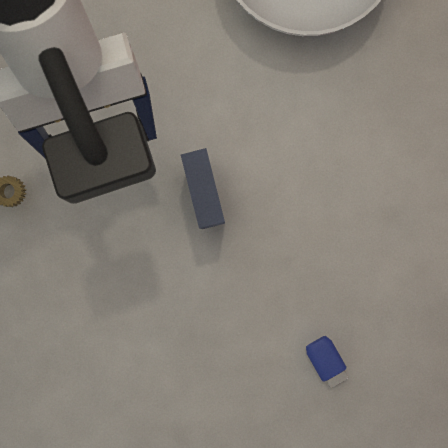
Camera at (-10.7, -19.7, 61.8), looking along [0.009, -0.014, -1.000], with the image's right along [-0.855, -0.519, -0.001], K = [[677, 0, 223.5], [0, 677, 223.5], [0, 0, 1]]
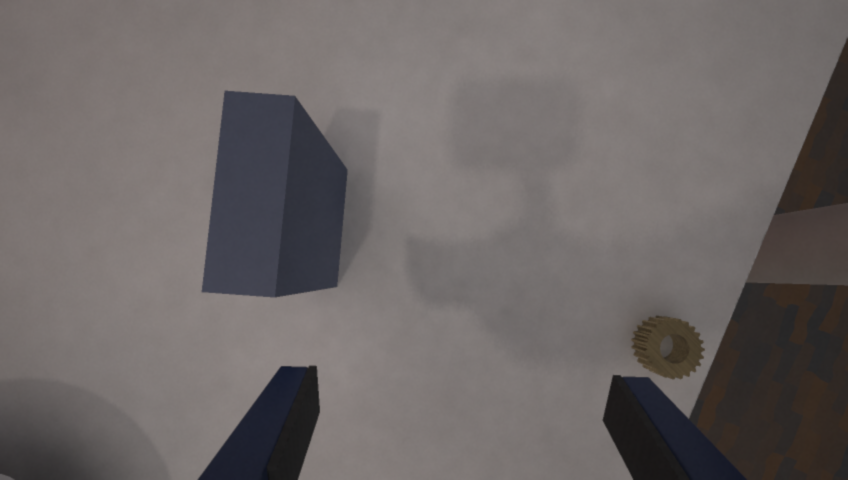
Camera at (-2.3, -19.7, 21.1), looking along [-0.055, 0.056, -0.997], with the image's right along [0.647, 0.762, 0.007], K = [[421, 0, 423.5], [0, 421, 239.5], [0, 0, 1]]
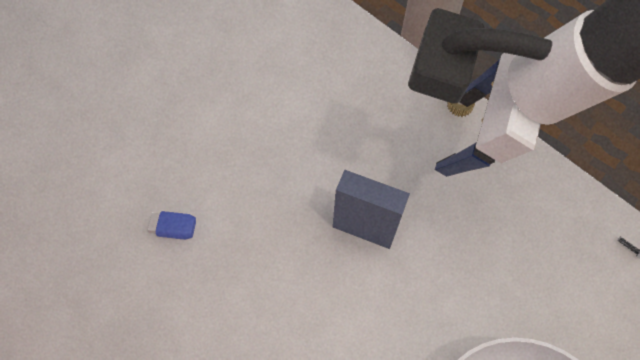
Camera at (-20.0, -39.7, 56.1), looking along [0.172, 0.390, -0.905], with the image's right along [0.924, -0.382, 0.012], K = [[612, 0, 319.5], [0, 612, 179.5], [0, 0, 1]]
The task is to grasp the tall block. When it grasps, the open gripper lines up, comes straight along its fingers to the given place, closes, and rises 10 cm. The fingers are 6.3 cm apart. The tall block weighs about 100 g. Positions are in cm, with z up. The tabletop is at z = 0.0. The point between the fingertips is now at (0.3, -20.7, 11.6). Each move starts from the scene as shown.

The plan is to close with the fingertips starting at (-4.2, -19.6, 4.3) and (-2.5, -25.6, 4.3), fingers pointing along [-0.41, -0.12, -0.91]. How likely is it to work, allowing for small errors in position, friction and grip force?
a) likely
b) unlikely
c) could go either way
b

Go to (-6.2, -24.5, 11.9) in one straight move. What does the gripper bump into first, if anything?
Nothing

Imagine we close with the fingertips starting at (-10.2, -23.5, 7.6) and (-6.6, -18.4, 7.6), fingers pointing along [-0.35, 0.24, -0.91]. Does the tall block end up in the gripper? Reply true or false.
true

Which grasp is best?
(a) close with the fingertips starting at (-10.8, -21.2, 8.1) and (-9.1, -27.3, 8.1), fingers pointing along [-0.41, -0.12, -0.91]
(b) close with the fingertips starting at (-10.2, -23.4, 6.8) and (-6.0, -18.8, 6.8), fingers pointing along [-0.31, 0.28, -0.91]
(b)

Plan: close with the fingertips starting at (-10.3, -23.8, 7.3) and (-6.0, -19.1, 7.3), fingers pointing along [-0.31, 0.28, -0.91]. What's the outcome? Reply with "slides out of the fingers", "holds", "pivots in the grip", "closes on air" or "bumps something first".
holds

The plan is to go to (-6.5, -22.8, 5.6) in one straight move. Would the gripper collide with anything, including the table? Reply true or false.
true
